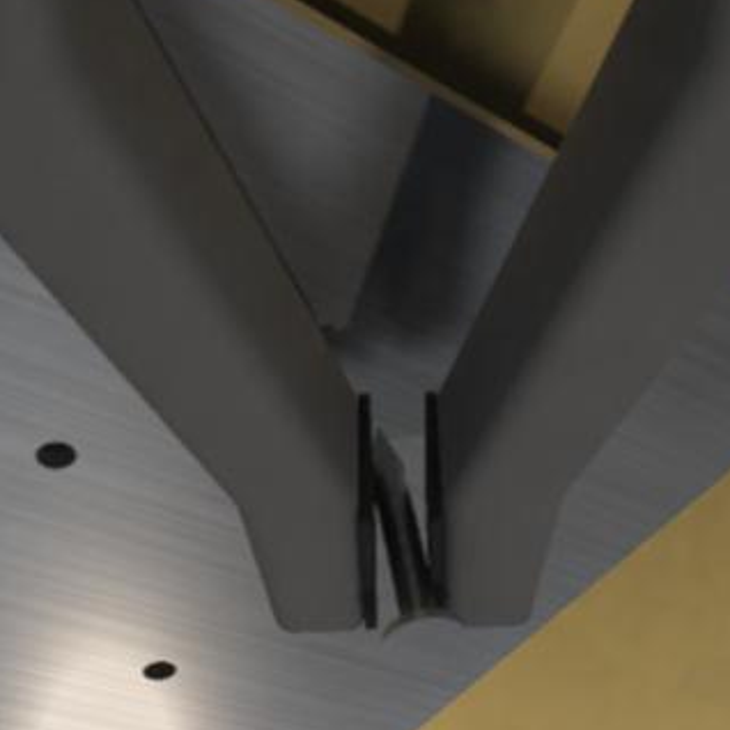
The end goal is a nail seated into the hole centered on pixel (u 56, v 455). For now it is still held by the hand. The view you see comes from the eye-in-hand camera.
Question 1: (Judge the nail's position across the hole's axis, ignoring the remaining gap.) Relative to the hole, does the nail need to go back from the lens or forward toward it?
Back from the lens, 3 mm.
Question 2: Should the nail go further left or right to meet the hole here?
left
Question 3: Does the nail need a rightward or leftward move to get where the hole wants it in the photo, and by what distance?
Leftward, 32 mm
